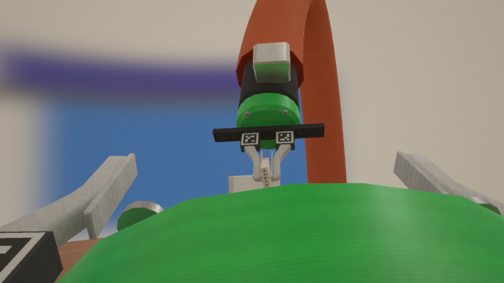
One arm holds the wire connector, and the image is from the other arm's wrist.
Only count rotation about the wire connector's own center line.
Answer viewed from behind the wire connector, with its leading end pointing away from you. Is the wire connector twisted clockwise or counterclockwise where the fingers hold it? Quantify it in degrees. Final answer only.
5° clockwise
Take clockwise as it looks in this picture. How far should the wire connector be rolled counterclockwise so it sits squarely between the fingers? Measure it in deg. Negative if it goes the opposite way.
-5
